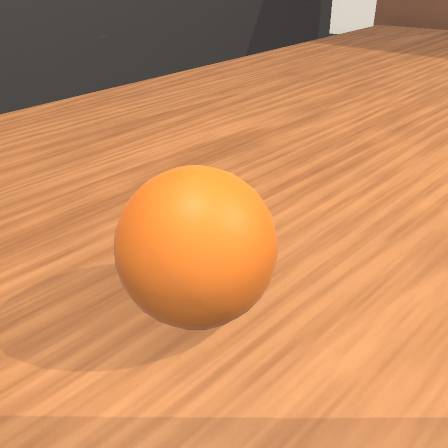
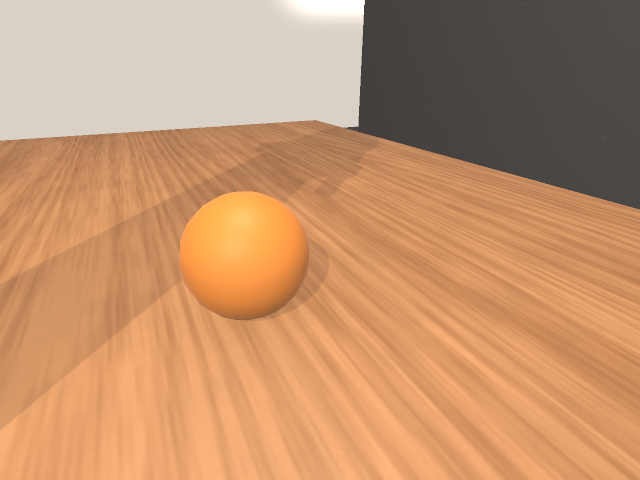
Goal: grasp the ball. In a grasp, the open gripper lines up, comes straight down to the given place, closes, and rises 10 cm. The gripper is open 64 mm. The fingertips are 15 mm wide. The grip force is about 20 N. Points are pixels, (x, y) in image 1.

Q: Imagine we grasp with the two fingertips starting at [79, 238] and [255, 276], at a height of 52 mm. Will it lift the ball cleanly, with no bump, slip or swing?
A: No.
